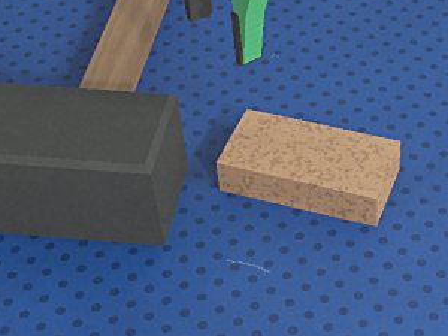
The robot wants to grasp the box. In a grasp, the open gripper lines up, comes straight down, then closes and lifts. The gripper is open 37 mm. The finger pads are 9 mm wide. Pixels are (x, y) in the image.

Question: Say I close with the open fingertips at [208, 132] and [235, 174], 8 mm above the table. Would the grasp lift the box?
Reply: No
